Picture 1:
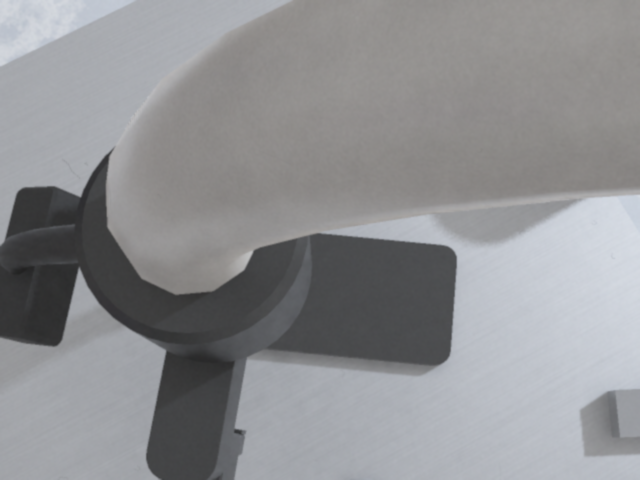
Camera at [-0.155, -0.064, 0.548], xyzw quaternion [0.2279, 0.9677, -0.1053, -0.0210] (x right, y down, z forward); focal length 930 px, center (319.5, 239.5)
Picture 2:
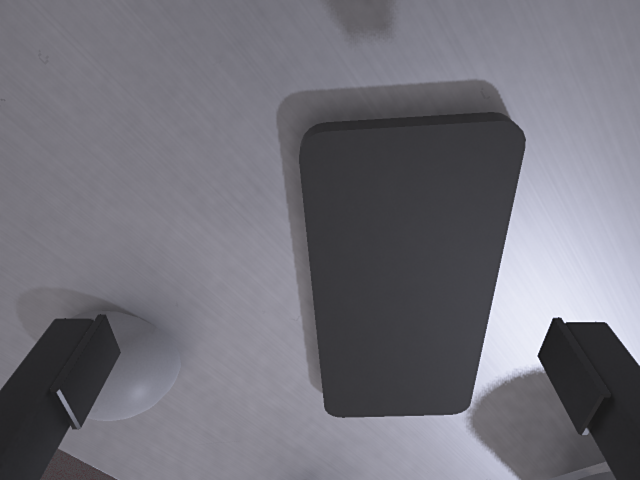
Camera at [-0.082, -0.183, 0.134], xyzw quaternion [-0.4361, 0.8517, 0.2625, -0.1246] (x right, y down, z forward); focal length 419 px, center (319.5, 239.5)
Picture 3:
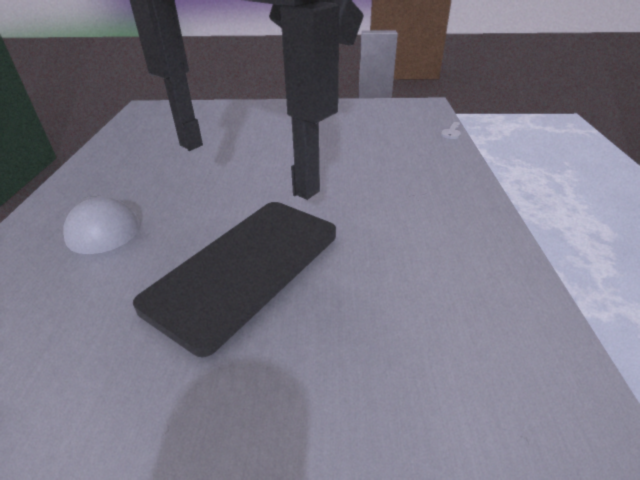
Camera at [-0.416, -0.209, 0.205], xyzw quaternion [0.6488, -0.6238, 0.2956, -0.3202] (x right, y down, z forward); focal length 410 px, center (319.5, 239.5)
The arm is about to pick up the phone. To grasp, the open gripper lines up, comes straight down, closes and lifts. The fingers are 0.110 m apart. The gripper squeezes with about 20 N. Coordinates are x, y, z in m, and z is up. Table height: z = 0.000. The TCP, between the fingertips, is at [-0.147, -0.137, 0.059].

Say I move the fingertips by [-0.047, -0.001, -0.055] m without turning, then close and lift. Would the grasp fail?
No.

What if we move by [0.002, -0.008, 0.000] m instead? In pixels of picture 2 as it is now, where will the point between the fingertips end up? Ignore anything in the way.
[349, 317]

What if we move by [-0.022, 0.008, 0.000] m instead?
[349, 389]

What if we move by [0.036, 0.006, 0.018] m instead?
[189, 306]

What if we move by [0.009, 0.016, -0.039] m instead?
[273, 251]
